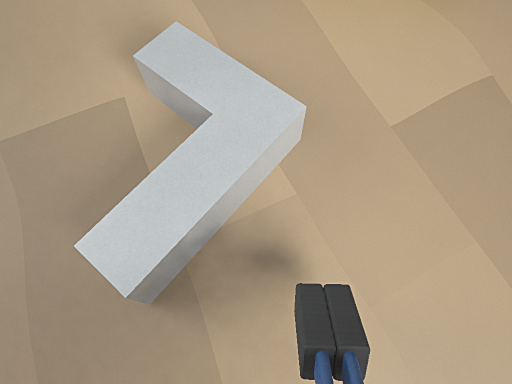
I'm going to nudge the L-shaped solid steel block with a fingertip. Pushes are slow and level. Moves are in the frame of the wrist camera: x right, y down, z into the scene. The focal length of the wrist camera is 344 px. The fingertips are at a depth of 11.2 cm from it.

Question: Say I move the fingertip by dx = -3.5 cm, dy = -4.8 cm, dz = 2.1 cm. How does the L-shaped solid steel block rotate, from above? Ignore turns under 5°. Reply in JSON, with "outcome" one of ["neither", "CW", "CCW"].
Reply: {"outcome": "neither"}

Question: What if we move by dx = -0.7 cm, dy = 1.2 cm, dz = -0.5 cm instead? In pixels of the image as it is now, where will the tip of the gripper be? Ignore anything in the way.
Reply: (301, 341)

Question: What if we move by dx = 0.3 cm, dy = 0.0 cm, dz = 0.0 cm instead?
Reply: (331, 298)

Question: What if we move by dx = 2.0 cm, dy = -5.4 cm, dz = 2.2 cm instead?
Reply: (362, 142)
